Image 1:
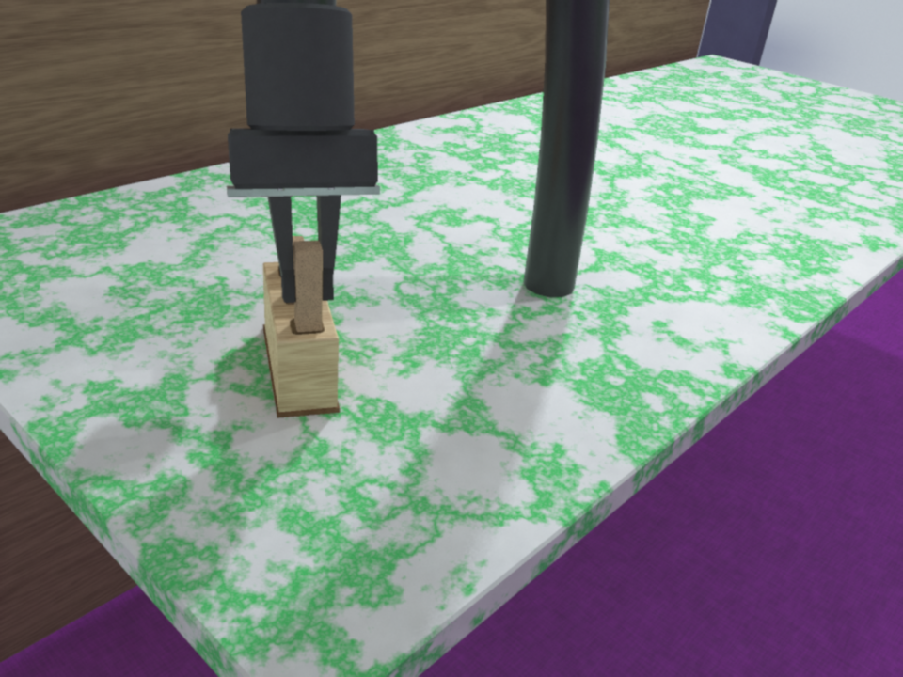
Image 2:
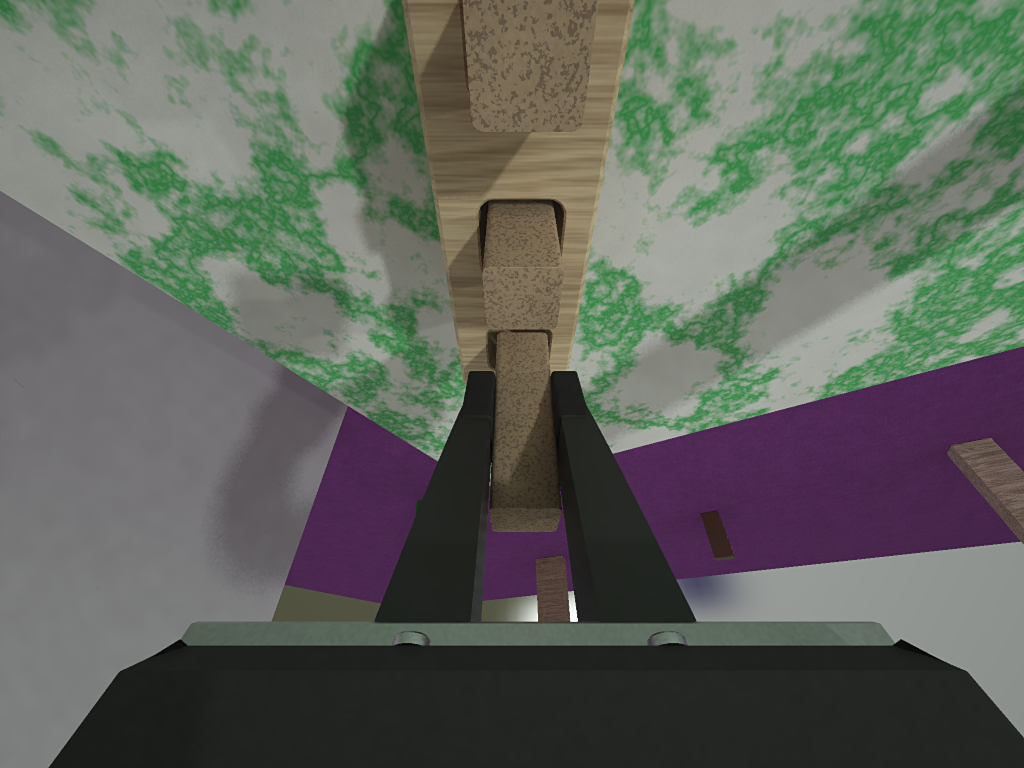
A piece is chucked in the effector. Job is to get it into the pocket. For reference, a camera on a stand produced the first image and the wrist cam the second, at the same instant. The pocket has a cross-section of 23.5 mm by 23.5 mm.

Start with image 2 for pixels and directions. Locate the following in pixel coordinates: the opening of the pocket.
[518, 350]

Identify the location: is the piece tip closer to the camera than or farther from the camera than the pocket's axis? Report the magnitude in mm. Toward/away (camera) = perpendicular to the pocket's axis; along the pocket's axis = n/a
0.1 mm closer

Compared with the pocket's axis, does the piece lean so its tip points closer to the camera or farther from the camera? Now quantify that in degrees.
0.0°

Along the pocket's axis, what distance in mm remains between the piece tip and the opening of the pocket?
0.2 mm

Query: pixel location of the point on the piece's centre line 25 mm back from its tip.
[522, 403]

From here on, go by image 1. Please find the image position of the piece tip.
[308, 324]

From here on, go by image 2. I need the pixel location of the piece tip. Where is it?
[521, 350]

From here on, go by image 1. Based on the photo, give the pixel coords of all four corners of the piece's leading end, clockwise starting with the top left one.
[294, 319], [319, 317], [322, 330], [297, 332]

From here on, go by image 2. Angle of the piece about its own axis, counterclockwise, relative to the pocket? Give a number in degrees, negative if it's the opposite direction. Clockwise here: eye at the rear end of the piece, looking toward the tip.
0.0

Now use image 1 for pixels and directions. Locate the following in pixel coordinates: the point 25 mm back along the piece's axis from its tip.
[308, 295]

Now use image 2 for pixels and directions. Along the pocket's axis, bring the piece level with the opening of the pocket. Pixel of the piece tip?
[521, 350]

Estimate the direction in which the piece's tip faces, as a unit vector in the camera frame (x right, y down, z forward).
[0.00, -0.77, 0.64]

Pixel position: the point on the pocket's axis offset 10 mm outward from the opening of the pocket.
[518, 369]

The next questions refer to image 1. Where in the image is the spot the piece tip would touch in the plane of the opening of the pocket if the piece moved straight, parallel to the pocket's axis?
[308, 325]

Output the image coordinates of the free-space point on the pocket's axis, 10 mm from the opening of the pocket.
[306, 313]

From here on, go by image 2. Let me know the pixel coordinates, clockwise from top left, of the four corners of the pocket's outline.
[486, 327], [551, 327], [546, 370], [489, 370]

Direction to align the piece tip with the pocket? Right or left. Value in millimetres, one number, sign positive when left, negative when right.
+1.2

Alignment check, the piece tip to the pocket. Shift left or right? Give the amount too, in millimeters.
1.2 mm left

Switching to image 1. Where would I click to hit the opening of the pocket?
[306, 325]
